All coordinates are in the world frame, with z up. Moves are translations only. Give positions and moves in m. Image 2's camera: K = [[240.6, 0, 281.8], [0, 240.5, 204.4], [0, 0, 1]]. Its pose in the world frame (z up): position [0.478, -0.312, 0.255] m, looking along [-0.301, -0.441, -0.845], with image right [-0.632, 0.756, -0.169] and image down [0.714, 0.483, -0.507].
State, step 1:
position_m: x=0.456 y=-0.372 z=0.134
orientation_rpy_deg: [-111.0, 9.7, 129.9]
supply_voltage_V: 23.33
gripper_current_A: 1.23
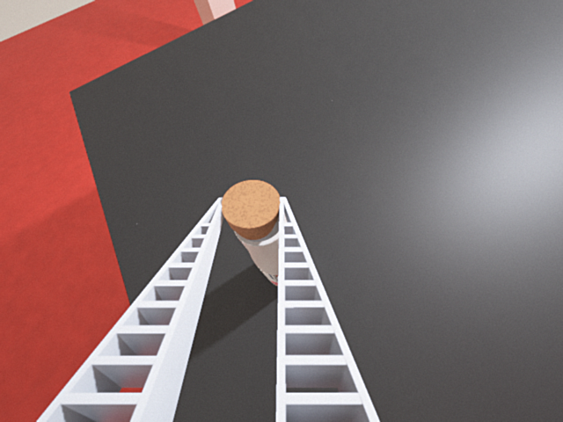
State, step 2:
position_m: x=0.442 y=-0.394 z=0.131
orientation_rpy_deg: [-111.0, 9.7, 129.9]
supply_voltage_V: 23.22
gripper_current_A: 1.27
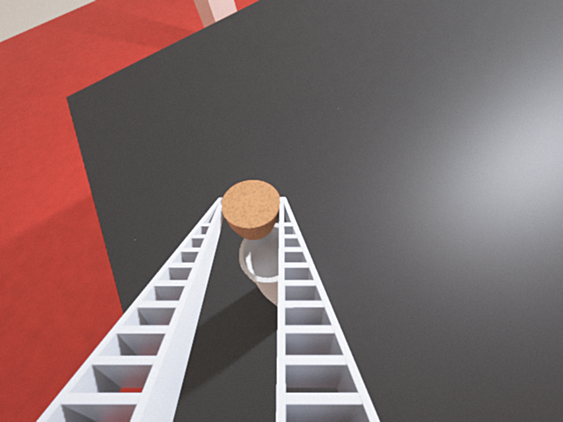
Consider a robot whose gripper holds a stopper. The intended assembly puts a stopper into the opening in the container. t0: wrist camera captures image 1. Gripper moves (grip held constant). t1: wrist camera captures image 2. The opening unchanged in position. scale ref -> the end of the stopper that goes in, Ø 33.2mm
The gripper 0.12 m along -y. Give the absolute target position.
x=0.442 y=-0.514 z=0.131
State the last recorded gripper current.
1.27 A
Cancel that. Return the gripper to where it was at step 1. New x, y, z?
x=0.456 y=-0.372 z=0.134
